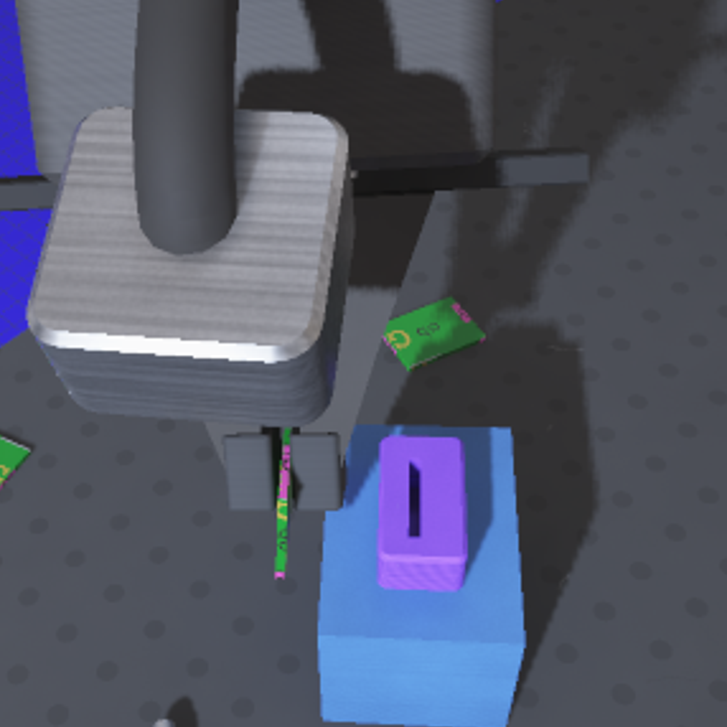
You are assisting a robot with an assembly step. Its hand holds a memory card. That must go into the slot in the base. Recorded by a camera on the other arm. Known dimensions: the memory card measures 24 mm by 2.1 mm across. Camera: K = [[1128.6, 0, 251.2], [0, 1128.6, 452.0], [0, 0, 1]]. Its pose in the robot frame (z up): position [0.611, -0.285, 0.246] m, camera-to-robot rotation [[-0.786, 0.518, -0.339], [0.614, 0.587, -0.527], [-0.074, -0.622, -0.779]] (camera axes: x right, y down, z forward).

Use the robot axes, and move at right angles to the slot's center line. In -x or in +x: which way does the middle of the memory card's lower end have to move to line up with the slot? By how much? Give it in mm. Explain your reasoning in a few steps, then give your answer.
Move right ≈ 32.8 mm, along [-0.76, 0.65, 0.00]
Move away from the camera ≈ 18.0 mm, along [-0.65, -0.76, 0.00]
x: 32.8 × -0.76 + 18.0 × -0.65 = -36.6 mm
Answer: 36.6 mm -x
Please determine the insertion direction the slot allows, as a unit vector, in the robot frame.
[0.00, 0.00, -1.00]
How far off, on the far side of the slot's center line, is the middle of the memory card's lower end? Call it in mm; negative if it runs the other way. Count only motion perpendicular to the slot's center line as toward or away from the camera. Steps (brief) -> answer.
Lower end at (284, 536), slot at (415, 497)
Gap along the axis ≈ 8.7 mm
Pushed straight in, it lands at (285, 556)
Its miss has a component of 58.5 px towards the camera
Scale that way ≈ 3.25 px/mm
Offset = 58.5 / 3.25 = 18.0 mm
Answer: -18.0
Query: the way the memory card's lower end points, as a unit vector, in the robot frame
[0.05, -0.05, -1.00]
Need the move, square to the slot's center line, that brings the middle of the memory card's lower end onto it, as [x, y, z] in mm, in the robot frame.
[-36.6, 7.7, 0.0]
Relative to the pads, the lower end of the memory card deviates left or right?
left
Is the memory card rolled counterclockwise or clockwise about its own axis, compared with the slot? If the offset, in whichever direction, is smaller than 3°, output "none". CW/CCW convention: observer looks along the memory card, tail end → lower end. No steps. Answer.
none
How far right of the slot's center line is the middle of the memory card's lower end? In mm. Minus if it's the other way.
-32.8
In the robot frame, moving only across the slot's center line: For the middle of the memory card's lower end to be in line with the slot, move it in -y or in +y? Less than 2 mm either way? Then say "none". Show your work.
Move right ≈ 32.8 mm, along [-0.76, 0.65, 0.00]
Move away from the camera ≈ 18.0 mm, along [-0.65, -0.76, 0.00]
y: 32.8 × 0.65 + 18.0 × -0.76 = 7.6 mm
Answer: +y
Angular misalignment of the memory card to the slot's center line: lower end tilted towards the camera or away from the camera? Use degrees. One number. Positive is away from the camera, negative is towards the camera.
0
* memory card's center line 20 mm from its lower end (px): (285, 488)
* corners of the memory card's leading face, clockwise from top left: (283, 496), (291, 497), (284, 578), (275, 578)
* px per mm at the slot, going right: 3.9
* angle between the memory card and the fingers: 31°
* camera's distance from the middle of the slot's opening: 29.4 cm
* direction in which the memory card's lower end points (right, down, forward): [0.01, 0.62, 0.79]
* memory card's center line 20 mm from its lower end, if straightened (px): (279, 487)
